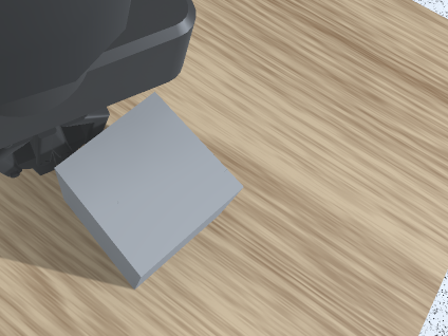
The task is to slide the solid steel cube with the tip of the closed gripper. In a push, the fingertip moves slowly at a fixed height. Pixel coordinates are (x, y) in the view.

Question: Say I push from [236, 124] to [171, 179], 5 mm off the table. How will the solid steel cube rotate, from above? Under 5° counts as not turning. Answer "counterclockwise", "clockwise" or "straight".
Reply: straight
